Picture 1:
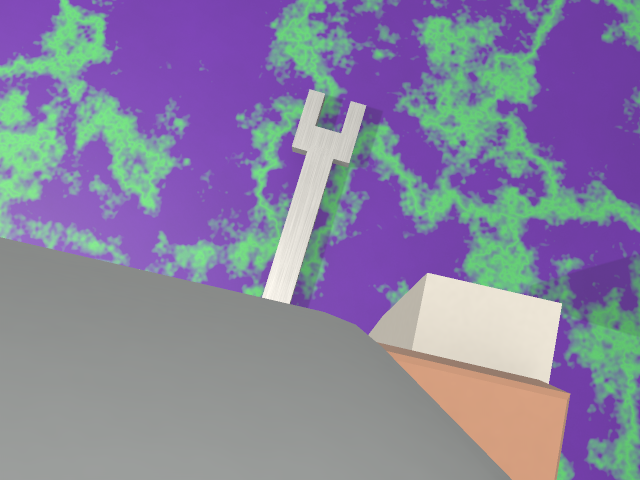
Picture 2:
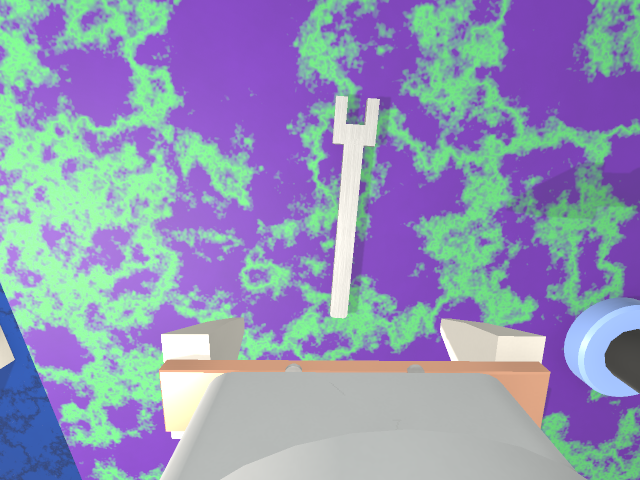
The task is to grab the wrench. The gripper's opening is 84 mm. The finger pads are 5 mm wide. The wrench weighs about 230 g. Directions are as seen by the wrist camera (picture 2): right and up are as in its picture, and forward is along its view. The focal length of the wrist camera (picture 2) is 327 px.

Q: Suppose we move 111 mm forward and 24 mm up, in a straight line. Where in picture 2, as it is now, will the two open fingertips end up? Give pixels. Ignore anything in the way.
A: [277, 255] and [387, 256]

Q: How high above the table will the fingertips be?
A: 36 mm

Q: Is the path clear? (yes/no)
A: yes

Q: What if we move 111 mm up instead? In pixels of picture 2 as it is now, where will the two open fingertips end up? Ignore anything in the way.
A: [244, 64] and [440, 65]

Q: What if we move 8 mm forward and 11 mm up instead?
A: [248, 295] and [433, 296]

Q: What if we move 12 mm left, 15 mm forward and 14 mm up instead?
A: [225, 286] and [402, 287]

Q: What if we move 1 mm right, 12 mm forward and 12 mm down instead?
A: [251, 342] and [432, 343]
